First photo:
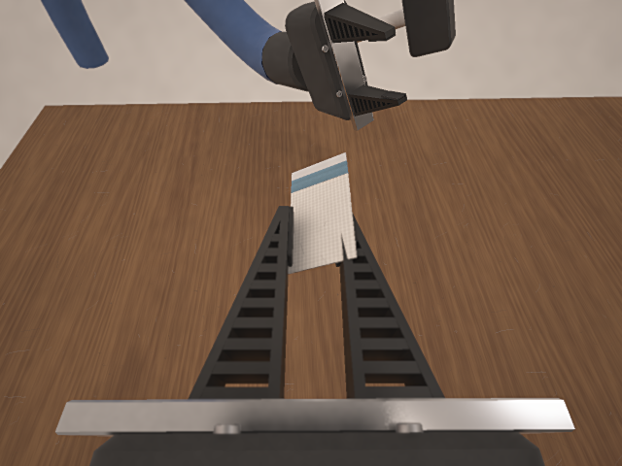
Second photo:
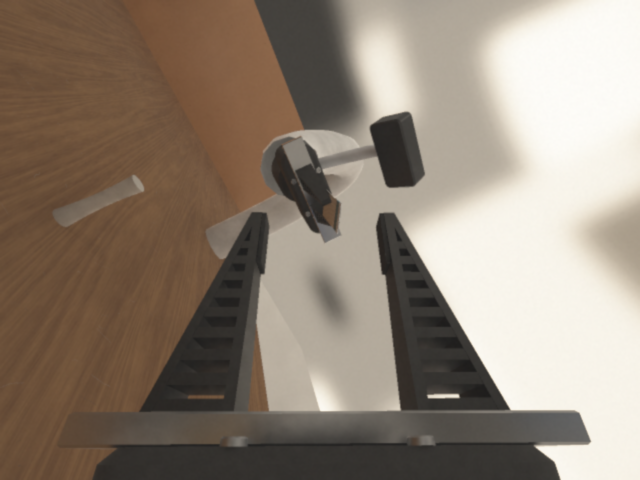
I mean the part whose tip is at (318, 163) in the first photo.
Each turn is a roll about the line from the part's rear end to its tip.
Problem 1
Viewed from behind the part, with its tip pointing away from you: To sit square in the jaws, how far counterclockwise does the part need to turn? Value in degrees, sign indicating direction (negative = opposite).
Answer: -28
